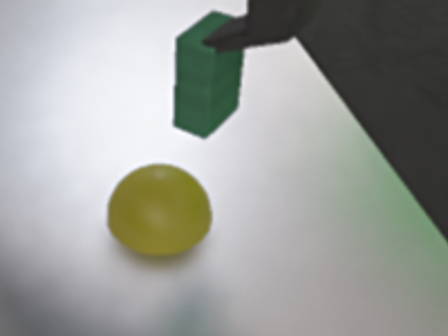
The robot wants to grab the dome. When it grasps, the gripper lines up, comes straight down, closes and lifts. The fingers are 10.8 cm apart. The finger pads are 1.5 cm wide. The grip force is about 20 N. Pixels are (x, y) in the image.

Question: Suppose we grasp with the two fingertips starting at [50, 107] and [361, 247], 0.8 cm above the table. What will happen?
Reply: It slips out of the fingers as they lift.
